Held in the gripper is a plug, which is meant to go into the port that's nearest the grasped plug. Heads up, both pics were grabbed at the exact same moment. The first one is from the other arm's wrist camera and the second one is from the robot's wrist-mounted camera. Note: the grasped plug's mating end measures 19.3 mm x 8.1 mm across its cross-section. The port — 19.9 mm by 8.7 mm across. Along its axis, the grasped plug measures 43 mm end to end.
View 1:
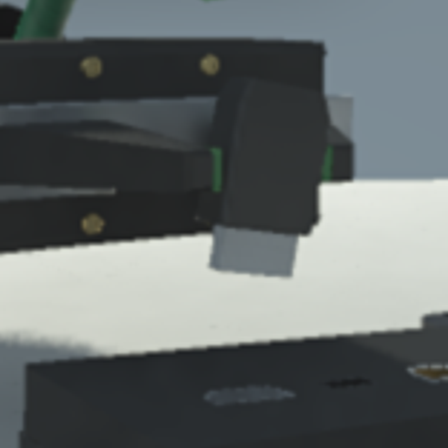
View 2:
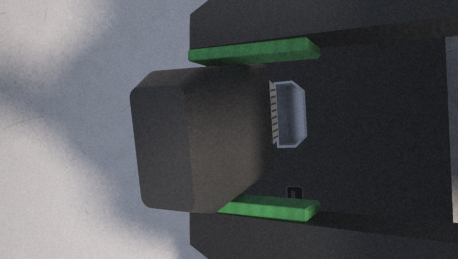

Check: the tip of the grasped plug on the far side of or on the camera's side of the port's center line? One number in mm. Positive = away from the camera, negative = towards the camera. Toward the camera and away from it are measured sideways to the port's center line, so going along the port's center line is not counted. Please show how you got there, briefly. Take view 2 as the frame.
View 2: leading end at [262, 112], port at [290, 114]
View 1: leading end at [246, 272], port at [246, 394]
Let g be the gap along the axis, d the offset away from view 2's camera, and s the offset downward in view 2
s ≈ -0.8 mm
In view 2 it looks 7.1 mm out along the axis: 0.31 g + 0.95 d + 0.01 s = 7.1
In view 1 it looks 27.6 mm out along the axis: 0.96 g - 0.22 d + 0.15 s = 27.6
Solving: g = 28.5 mm, d = -1.8 mm
Answer: -1.8

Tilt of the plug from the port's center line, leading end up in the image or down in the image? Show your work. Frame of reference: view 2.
Leading end at [262, 112]
30 mm back along its center line: [202, 134]
If it were straight, that would be at [201, 115]
The difference has a component of 19.2 px down in the image
At about 5.38 px/mm, that's 19.2 / 5.38 = 3.6 mm
Its rear end leans asin(3.6 / 30) = 7° that way, so its leading end points up in the image
Answer: up
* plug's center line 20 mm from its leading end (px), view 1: [261, 185]
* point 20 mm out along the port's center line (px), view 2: [267, 115]
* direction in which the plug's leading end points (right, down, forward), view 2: [0.44, -0.17, 0.88]
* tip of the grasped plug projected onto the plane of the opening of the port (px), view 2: [295, 111]
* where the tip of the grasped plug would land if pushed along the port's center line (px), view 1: [238, 393]
